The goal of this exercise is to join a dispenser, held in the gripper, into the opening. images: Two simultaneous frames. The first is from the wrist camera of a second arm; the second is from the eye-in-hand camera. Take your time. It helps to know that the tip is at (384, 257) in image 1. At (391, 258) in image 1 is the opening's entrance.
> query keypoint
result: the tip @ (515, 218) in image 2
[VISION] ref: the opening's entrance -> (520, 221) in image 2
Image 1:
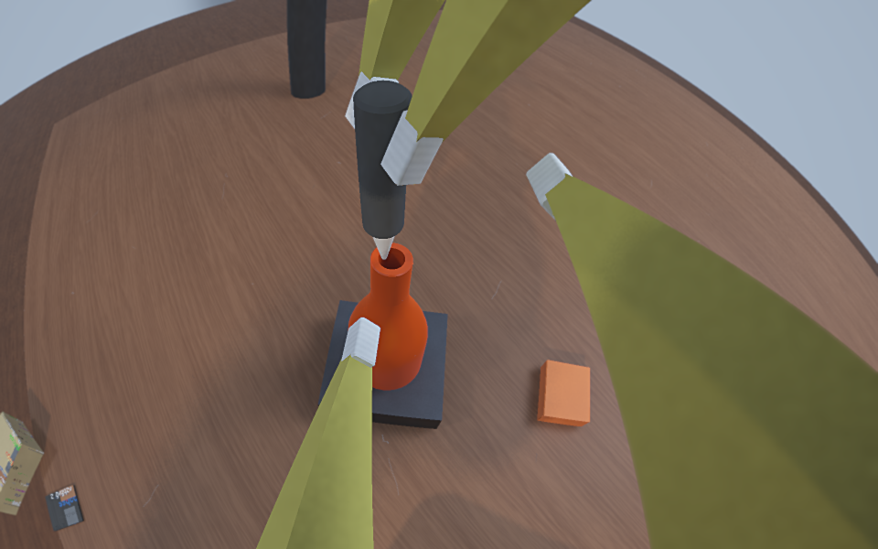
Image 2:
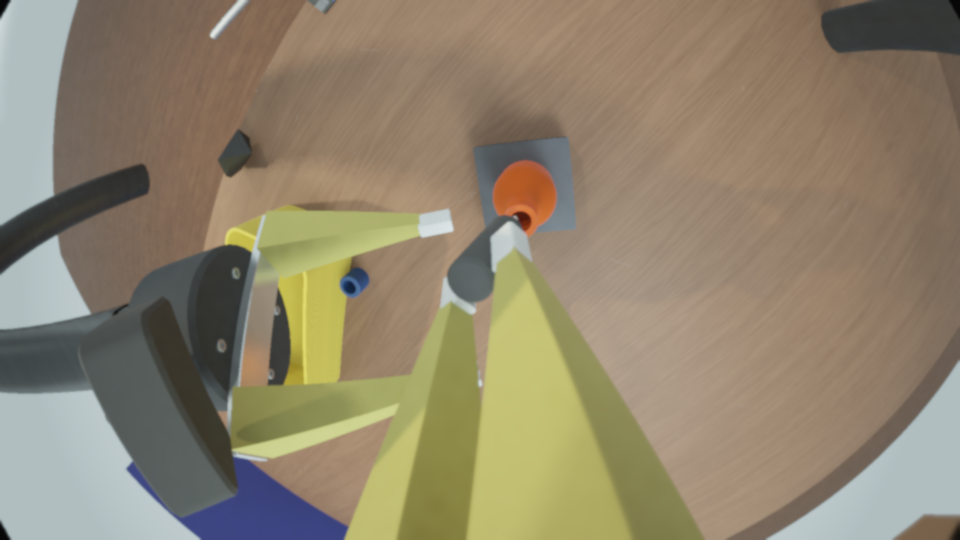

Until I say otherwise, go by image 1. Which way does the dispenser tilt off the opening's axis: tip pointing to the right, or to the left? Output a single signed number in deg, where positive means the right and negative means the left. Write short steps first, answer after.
Tip at (384, 257)
50 mm back along its center line: (382, 146)
If it were straight, that would be at (390, 133)
The difference has a component of 6.8 px to the left
At about 4.07 px/mm, that's 6.8 / 4.07 = 1.7 mm
Its rear end leans asin(1.7 / 50) = 2° that way, so its tip points to the right
Answer: +2

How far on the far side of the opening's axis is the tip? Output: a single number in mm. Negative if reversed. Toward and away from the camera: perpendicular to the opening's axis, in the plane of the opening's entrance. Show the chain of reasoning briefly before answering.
Image 1: tip at (384, 257), opening at (391, 258)
Image 2: tip at (515, 218), opening at (520, 221)
Let g be the gap along the axis, d the offset away from image 1's camera, and s the offset to the right in image 1
s ≈ -2.7 mm
In image 1 it looks 0.3 mm out along the axis: 0.62 g + 0.79 d + 0.01 s = 0.3
In image 2 it looks -2.6 mm across the axis (right is positive): 0.93 d + 0.36 s = -2.6
Solving: g = 2.8 mm, d = -1.8 mm
Answer: -1.8

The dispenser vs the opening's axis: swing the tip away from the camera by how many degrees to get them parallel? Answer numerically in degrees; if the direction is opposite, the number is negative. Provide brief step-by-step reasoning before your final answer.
Tip at (384, 257)
50 mm back along its center line: (382, 146)
If it were straight, that would be at (390, 133)
The difference has a component of 12.5 px nearer to the camera
At about 2.26 px/mm, that's 12.5 / 2.26 = 5.5 mm
Its rear end leans asin(5.5 / 50) = 6° that way, so its tip points further from the camera
Answer: -6

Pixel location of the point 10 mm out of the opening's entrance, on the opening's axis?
(392, 240)

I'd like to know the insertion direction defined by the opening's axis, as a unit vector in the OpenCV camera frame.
[-0.14, 0.58, 0.80]

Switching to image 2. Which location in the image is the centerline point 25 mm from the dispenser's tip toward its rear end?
(502, 234)

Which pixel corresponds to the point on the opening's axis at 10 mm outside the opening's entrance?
(519, 227)

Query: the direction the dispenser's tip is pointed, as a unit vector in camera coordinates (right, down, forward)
[0.27, -0.38, 0.88]

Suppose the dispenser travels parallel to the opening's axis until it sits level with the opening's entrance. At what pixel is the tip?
(515, 216)

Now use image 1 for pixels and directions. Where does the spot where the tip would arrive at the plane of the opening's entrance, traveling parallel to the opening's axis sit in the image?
(383, 262)

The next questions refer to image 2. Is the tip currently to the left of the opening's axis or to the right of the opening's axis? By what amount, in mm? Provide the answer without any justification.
2.7 mm left

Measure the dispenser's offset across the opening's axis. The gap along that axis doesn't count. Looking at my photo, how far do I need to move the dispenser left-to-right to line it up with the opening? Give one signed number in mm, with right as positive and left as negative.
+2.7 mm

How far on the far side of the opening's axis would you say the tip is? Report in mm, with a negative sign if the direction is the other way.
-1.7

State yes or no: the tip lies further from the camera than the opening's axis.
No
